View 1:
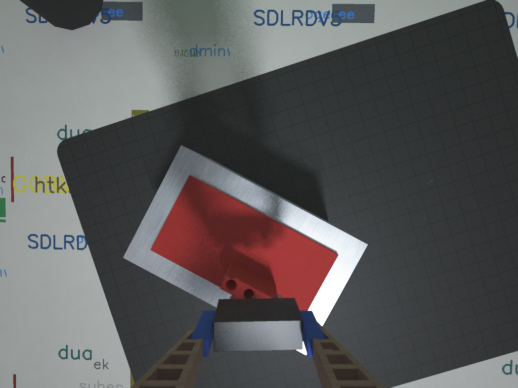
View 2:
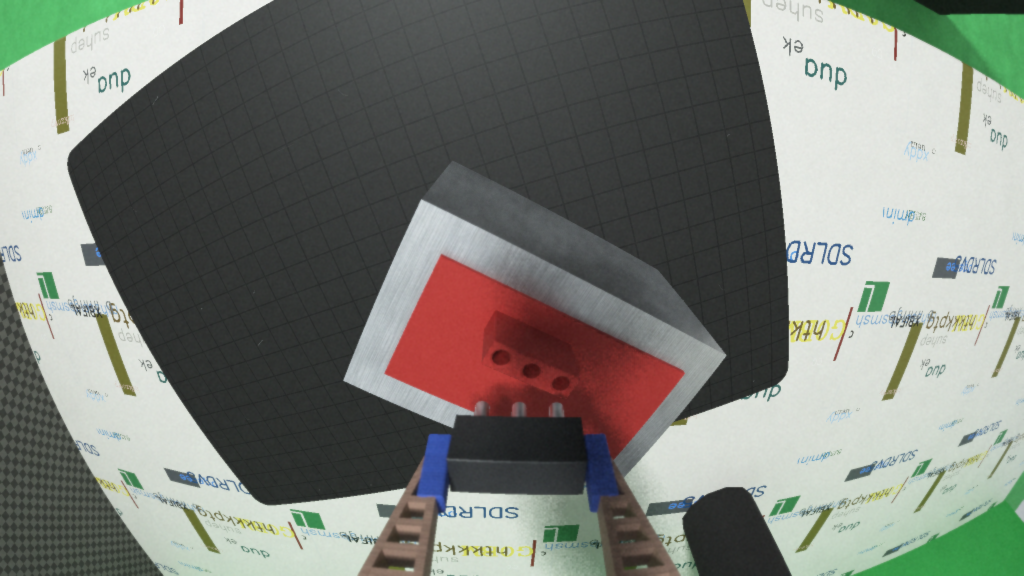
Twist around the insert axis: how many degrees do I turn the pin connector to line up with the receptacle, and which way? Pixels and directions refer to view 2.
28°, clockwise
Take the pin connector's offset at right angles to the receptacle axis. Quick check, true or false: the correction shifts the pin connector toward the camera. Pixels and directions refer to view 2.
True
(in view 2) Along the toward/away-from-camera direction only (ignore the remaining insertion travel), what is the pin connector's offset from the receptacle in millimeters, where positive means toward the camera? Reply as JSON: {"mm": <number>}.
{"mm": -3.8}
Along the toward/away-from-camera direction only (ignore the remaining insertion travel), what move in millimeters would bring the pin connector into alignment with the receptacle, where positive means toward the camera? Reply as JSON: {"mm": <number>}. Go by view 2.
{"mm": 3.8}
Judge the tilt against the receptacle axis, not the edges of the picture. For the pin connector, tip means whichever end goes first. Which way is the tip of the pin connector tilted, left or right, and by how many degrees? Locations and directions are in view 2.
Right, 3 degrees
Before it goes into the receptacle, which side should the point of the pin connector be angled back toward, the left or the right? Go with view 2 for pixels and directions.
It should be angled back toward the left.
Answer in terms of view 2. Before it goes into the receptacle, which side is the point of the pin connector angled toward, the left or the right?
It's angled toward the right.
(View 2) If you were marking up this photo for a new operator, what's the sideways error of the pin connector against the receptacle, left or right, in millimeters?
Left, 5.1 mm
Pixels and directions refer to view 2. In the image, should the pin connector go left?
No
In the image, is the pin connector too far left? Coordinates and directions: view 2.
Yes
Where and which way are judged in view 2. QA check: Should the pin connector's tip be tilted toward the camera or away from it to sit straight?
The tip should be tilted 2° toward the camera.
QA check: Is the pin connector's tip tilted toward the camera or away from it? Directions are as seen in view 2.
The tip is tilted 2° away from the camera.
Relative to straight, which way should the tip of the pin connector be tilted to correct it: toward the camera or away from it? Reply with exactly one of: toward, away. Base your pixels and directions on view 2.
toward
